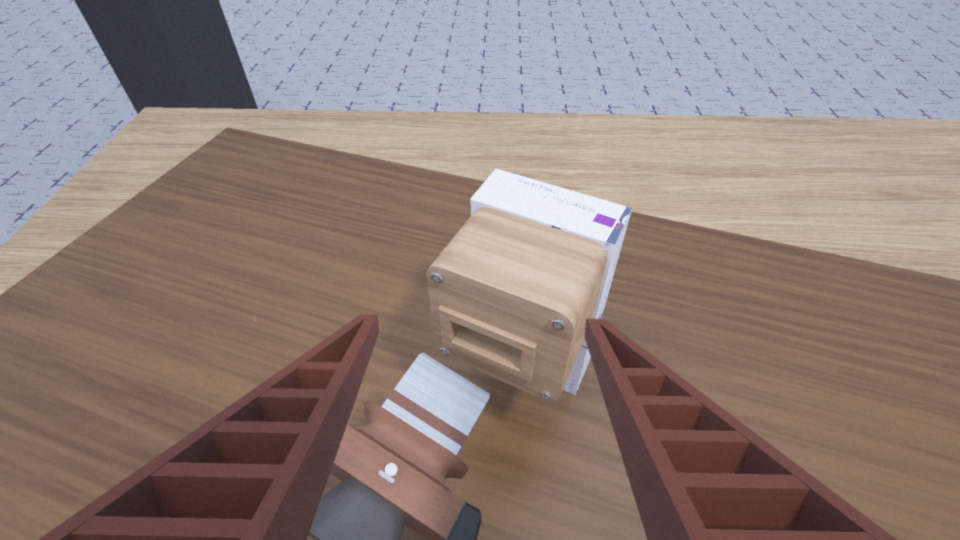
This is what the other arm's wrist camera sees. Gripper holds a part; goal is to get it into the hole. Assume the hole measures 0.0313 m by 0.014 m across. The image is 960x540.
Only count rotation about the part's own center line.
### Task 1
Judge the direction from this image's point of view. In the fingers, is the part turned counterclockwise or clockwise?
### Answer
clockwise

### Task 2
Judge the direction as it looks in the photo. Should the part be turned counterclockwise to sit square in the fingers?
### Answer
yes

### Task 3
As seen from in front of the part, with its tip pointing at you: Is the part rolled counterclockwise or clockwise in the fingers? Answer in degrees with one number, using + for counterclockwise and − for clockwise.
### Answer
14
